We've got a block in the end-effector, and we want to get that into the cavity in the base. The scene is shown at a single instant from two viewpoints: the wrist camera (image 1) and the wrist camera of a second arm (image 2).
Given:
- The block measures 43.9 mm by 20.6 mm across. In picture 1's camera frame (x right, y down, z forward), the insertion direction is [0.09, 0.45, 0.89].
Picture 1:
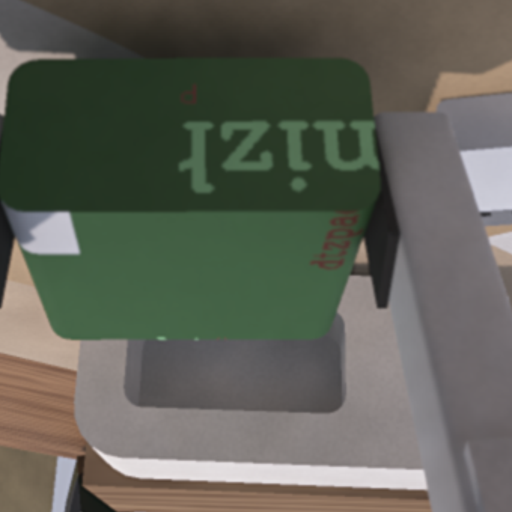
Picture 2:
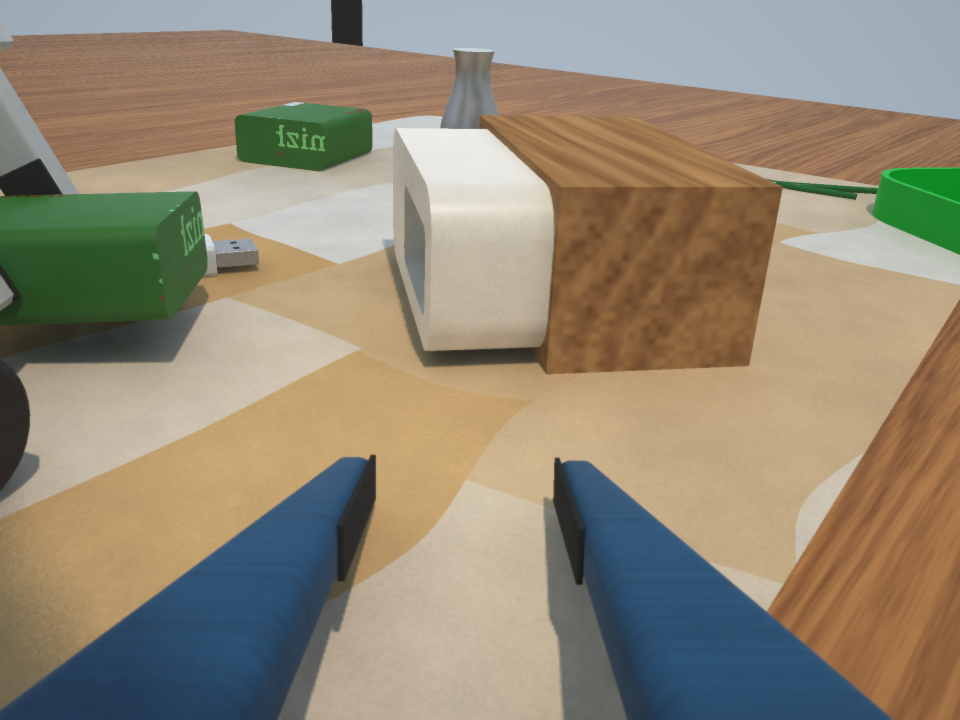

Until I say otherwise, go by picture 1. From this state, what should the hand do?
Tilt the block's tail end 5 degrees left and 2 degrees toward the bottom of the picture, pivoting on its leading end. Turn it 3 degrees clockwise, as seen from its tail end. Shift the block 3.9 mm right and 0.7 mm toward the top of the picture. Then guide it straight in.
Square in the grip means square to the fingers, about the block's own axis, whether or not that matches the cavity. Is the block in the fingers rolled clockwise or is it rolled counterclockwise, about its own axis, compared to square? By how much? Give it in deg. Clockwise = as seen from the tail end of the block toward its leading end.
0 degrees
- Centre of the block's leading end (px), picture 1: [191, 276]
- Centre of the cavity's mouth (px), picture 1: [234, 356]
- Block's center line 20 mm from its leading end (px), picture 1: [190, 224]
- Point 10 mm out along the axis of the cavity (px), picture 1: [231, 343]
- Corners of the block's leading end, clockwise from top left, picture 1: [56, 216], [326, 215], [334, 339], [47, 340]
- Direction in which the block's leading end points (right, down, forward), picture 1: [0.01, 0.48, 0.88]
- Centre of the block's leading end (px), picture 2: [184, 250]
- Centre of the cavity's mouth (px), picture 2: [413, 246]
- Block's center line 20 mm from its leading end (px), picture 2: [95, 253]
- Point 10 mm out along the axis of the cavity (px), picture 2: [372, 246]
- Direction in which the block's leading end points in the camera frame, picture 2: [1.00, -0.04, 0.09]
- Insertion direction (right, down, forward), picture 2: [0.98, -0.04, 0.18]
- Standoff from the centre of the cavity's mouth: 53.5 mm
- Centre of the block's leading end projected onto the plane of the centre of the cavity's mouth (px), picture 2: [415, 247]
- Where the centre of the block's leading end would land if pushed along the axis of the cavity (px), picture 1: [215, 360]
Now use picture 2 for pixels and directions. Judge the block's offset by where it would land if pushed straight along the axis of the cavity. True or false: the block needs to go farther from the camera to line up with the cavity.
True
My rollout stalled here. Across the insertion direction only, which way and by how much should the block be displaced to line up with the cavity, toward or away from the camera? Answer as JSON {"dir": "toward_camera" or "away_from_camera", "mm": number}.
{"dir": "away_from_camera", "mm": 4.0}
